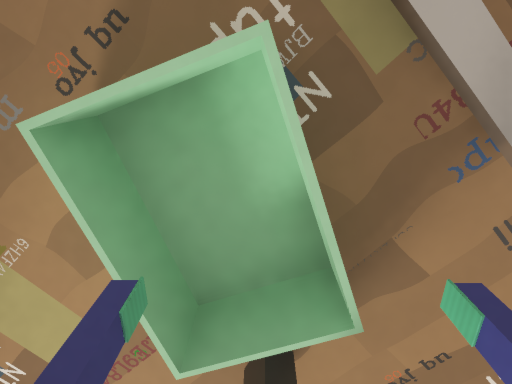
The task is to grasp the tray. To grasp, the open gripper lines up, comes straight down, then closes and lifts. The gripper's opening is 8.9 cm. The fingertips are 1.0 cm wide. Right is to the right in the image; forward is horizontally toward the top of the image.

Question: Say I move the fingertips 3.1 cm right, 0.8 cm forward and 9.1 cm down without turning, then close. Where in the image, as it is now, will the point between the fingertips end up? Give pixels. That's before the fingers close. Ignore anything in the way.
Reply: (332, 175)

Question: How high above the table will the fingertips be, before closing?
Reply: 1.9 cm

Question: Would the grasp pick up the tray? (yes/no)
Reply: yes

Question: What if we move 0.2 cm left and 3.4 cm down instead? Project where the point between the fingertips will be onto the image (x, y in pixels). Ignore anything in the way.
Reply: (279, 236)

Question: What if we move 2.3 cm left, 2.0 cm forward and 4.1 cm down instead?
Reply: (227, 184)

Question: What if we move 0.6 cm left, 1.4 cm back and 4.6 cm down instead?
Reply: (269, 249)

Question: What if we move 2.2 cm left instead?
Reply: (220, 290)
